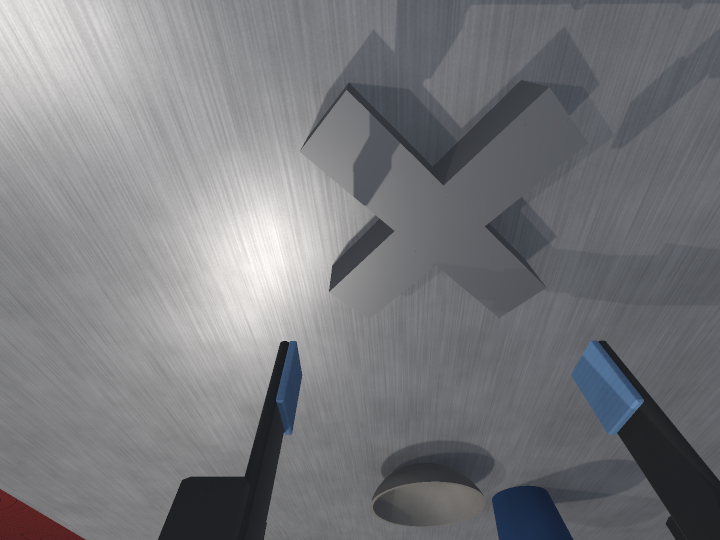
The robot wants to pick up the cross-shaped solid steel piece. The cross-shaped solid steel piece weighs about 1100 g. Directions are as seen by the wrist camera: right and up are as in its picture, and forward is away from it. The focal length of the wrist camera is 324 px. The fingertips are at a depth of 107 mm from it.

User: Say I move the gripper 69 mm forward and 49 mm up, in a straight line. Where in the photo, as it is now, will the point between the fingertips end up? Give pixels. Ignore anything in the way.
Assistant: (408, 233)

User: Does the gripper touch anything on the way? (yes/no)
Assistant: yes
